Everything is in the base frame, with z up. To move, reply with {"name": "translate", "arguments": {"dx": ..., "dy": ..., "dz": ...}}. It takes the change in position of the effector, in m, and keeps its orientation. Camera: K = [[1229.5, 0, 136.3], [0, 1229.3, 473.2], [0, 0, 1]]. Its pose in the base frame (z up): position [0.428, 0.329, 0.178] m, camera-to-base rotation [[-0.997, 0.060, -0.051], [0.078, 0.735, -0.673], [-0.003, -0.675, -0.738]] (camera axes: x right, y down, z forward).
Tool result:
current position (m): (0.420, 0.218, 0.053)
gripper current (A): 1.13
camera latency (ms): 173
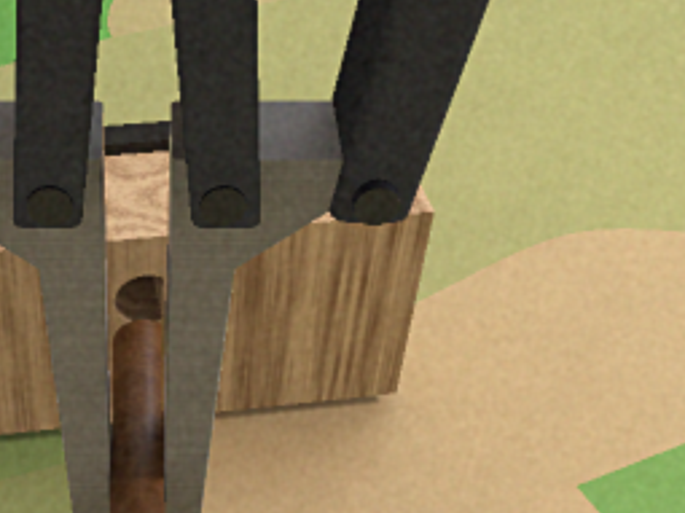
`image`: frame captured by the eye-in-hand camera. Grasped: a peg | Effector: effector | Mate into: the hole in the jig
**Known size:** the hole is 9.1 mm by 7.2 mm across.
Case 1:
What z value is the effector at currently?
0.053
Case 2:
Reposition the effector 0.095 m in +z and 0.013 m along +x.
{"name": "translate", "arguments": {"dx": 0.013, "dy": 0.000, "dz": 0.095}}
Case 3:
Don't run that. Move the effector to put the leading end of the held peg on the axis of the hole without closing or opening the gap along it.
{"name": "translate", "arguments": {"dx": -0.001, "dy": 0.000, "dz": 0.004}}
